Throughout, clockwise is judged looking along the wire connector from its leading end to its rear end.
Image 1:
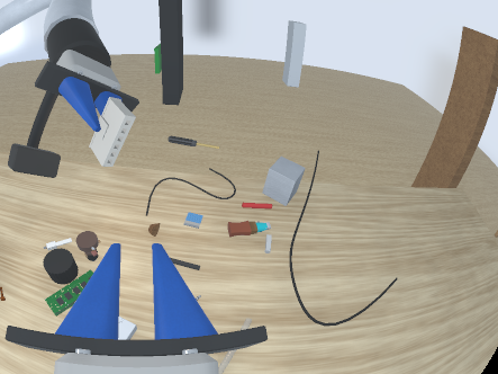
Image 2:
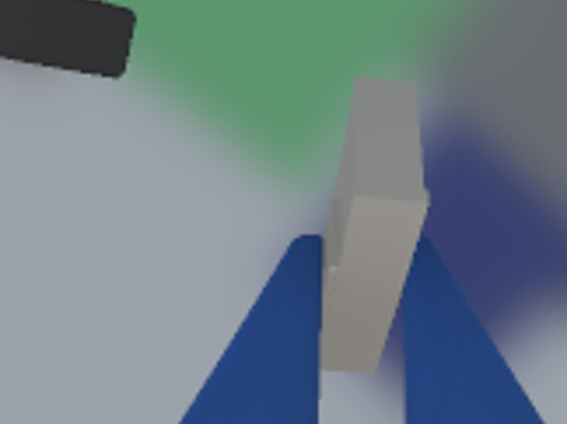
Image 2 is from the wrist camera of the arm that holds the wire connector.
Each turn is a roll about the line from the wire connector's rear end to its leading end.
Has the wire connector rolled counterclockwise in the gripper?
Yes

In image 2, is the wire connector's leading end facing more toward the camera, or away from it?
Away

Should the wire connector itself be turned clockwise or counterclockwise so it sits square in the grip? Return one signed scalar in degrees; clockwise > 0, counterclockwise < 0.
9
